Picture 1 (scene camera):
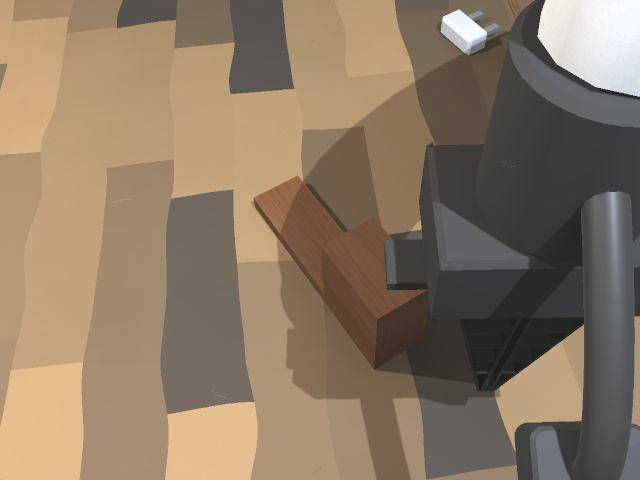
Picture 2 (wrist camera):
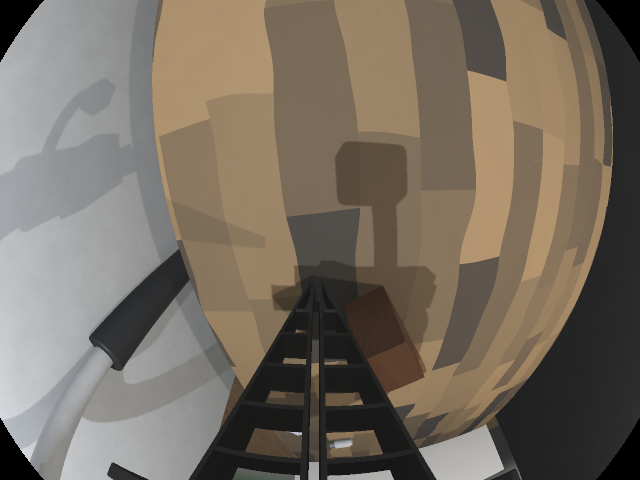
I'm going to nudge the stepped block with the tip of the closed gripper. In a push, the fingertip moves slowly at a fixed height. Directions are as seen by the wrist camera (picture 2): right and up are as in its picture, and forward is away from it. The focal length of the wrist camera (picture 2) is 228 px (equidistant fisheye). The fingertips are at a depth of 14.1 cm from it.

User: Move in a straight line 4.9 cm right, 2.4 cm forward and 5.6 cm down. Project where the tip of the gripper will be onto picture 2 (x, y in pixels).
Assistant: [378, 347]

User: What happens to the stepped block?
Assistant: It slides along with almost no turn.
